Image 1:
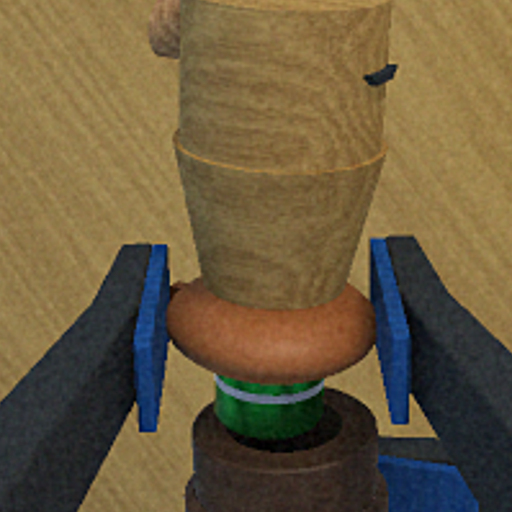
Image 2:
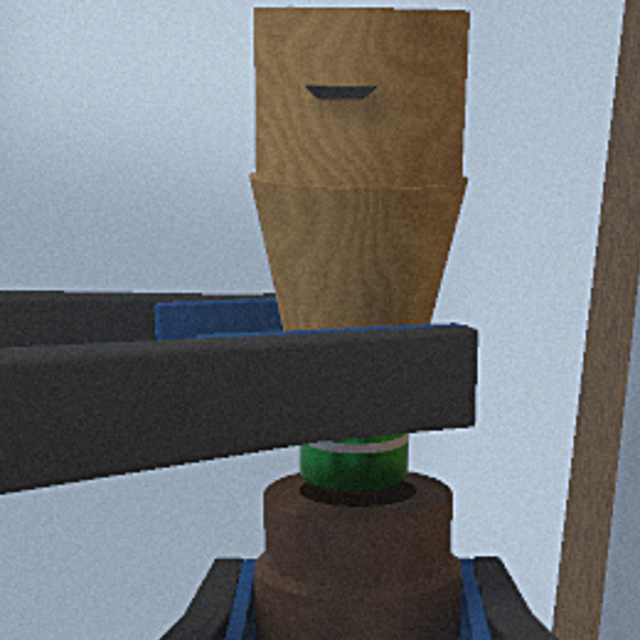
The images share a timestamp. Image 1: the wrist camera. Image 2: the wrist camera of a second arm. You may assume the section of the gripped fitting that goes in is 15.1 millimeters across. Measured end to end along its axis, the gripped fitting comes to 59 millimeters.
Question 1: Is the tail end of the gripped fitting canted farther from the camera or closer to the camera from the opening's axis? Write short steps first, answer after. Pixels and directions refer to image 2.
If it were straight, the gripped fitting would be seen about 75° from end-on
It's seen about 71° from end-on
Its tail end leans 75 - 71 = 4° closer to the camera, so its leading end points farther from the camera
So: Closer
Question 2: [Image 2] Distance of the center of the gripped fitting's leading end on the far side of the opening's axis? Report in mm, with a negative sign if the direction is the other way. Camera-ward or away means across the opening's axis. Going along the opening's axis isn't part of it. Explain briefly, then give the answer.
Image 2: leading end at x=353, y=474, opening at x=358, y=489
Image 1: leading end at x=268, y=413, opening at x=284, y=423
Let g be the gap along the axis, d the offset away from image 2's camera, and s the offset to the right in image 2
s ≈ -0.7 mm
In image 2 it looks 2.1 mm out along the axis: 0.96 g + 0.27 d = 2.1
In image 1 it looks -2.2 mm across the axis (right is positive): -0.96 d + 0.29 s = -2.2
Solving: g = 1.6 mm, d = 2.1 mm
So: 2.1
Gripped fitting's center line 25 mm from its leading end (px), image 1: x=275, y=246
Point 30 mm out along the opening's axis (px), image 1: x=278, y=221
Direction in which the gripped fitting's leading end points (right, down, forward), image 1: [-0.04, 0.93, 0.37]
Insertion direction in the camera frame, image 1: [0.03, 0.93, 0.37]
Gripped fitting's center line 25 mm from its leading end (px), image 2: x=356, y=292
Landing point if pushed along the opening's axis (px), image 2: x=353, y=485
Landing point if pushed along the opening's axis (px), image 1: x=268, y=423
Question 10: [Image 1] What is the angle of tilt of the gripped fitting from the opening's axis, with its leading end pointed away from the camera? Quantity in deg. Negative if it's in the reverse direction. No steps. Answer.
0
